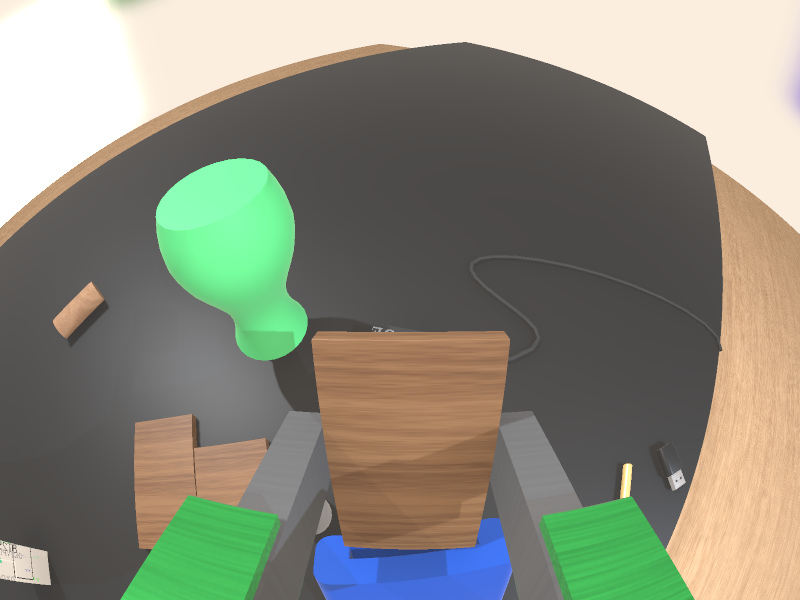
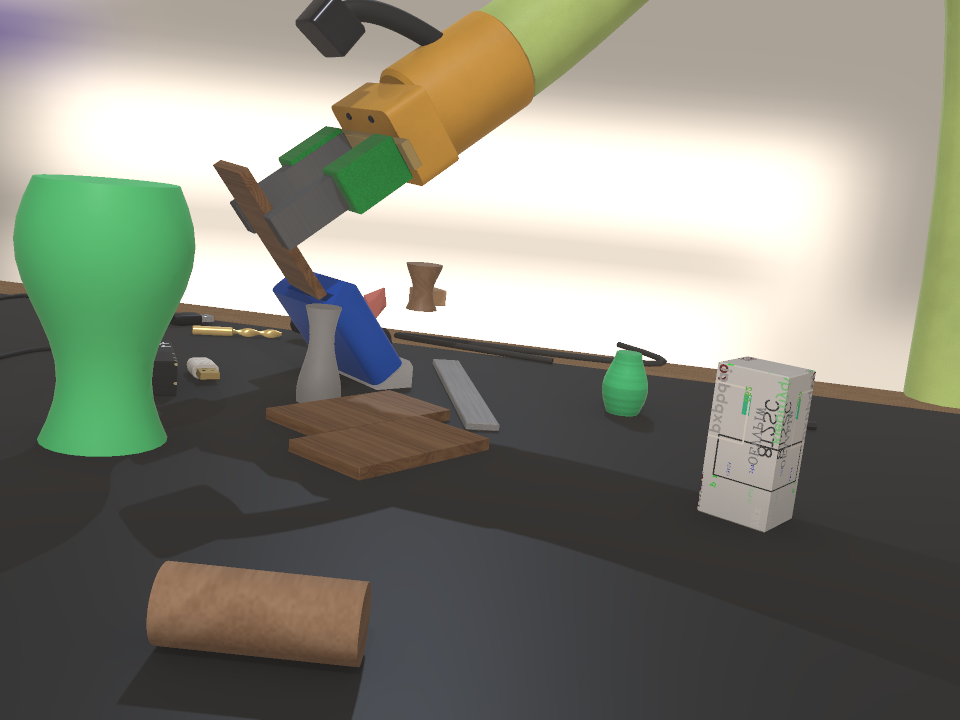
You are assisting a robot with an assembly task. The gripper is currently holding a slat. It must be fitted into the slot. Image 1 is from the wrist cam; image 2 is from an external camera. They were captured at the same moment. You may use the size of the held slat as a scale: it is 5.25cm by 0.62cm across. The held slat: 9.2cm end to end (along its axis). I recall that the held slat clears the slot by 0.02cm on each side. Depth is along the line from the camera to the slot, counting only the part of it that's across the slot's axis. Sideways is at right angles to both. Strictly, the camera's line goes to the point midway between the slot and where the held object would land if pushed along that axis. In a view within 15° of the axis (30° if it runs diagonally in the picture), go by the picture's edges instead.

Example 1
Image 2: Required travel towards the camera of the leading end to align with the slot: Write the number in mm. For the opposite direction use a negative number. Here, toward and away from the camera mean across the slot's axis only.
-2

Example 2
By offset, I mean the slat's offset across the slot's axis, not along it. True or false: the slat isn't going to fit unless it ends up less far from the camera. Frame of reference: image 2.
False

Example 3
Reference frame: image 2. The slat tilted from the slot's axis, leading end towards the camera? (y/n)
Yes

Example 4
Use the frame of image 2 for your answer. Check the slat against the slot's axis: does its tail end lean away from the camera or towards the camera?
Away

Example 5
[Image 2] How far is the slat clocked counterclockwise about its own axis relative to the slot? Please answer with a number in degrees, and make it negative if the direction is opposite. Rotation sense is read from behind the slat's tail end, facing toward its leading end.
-6.8
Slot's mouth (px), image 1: [413, 547]
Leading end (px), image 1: [409, 543]
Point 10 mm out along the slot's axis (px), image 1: [413, 534]
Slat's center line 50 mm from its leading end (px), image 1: [410, 457]
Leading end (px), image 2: [307, 289]
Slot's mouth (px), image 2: [309, 291]
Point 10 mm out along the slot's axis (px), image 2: [301, 279]
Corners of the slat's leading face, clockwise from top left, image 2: [289, 284], [297, 278], [327, 294], [319, 300]
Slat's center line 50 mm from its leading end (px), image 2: [266, 224]
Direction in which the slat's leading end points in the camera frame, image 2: [0.42, 0.76, 0.50]
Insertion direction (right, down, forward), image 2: [0.40, 0.74, 0.53]
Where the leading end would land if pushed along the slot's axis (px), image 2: [309, 292]
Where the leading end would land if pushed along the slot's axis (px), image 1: [409, 547]
